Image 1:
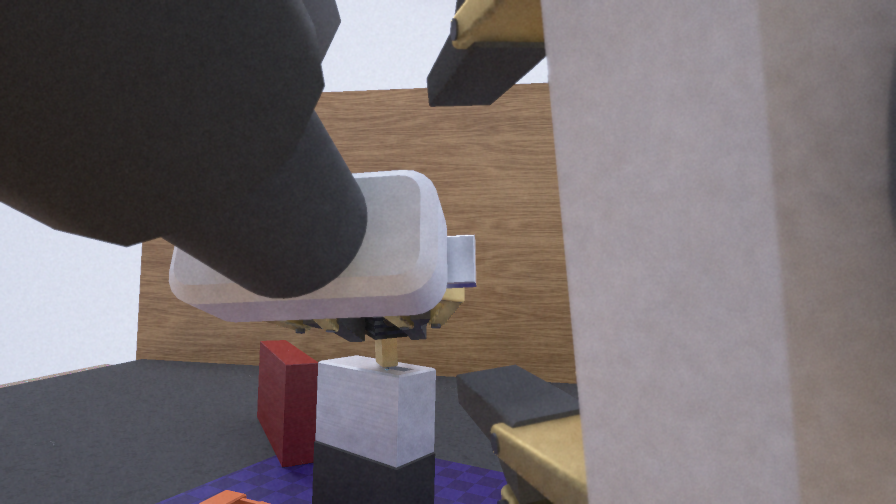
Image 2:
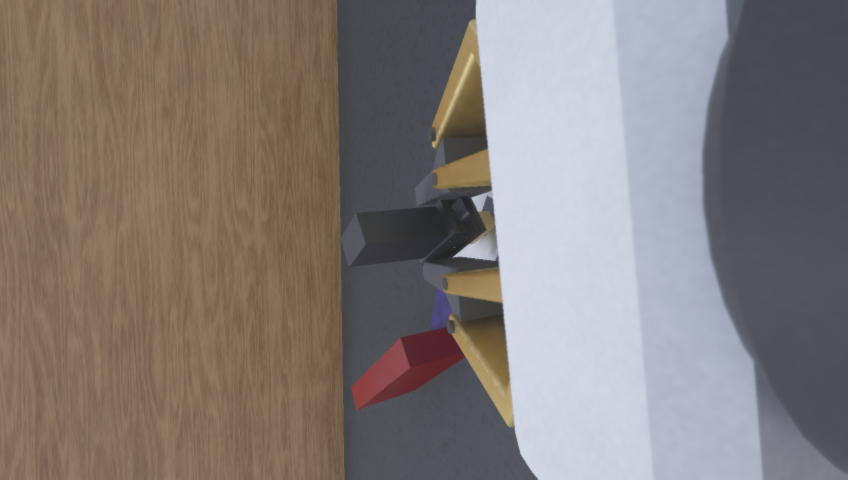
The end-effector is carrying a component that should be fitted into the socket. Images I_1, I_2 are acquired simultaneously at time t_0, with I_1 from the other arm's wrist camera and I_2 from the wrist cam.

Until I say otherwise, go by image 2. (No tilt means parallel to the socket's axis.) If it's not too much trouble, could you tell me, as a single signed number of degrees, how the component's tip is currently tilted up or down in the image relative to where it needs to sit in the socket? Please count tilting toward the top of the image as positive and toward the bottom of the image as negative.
+4°
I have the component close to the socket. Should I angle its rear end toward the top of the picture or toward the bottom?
Top
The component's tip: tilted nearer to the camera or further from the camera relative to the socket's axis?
Further
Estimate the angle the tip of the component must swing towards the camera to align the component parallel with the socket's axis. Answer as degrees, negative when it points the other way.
+2
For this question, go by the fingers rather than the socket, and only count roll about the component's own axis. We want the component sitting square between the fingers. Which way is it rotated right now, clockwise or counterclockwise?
Right now it's rotated counterclockwise, by 26°.
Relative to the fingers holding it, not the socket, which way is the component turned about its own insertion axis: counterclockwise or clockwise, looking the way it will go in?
Counterclockwise
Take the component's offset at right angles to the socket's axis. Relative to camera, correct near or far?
Near
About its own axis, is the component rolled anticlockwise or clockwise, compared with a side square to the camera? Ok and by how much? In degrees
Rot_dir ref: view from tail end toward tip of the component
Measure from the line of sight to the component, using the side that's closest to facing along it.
26° anticlockwise
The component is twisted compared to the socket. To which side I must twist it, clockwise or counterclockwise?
Counterclockwise
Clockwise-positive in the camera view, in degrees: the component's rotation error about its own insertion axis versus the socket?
33°
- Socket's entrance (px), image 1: [396, 368]
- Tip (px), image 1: [386, 364]
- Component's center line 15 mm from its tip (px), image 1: [385, 336]
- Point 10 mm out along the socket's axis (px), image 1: [396, 349]
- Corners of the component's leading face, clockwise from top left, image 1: [376, 362], [389, 360], [397, 365], [383, 367]
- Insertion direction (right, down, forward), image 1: [-0.02, 1.00, -0.05]
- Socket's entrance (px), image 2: [486, 216]
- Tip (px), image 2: [481, 228]
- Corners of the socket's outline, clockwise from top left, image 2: [487, 195], [498, 202], [485, 236], [475, 229]
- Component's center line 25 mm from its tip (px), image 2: [442, 231]
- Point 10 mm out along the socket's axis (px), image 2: [471, 215]
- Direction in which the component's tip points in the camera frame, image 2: [0.81, -0.09, 0.58]
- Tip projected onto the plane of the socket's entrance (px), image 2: [484, 228]
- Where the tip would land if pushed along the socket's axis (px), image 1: [386, 367]
